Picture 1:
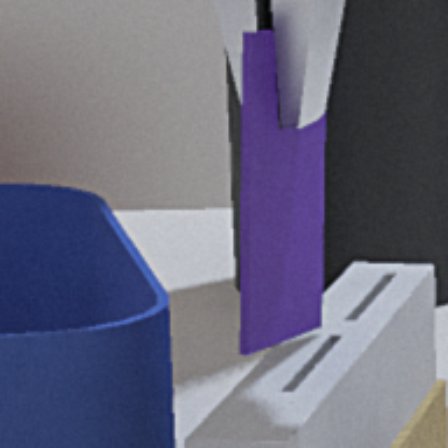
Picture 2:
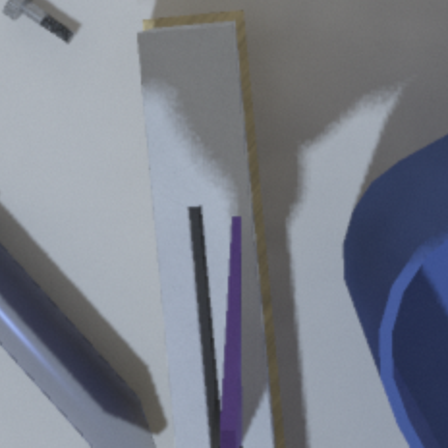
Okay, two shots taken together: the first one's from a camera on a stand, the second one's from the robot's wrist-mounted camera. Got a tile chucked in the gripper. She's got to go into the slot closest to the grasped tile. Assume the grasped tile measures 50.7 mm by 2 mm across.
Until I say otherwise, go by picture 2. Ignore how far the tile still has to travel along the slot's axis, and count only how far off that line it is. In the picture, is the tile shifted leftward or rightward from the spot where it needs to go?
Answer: It's shifted rightward.

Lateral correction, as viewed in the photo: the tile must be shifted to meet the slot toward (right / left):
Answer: Left

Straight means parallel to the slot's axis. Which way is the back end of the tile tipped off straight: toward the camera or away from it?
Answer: The back end is tipped away from the camera.

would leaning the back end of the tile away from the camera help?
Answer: no

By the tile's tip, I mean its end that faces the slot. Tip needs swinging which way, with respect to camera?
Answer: Away from the camera.

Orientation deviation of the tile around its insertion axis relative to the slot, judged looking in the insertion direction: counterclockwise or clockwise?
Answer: clockwise

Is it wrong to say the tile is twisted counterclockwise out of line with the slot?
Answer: Yes

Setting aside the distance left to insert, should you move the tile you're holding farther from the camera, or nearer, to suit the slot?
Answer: Farther

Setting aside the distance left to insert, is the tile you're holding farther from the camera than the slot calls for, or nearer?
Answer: Nearer
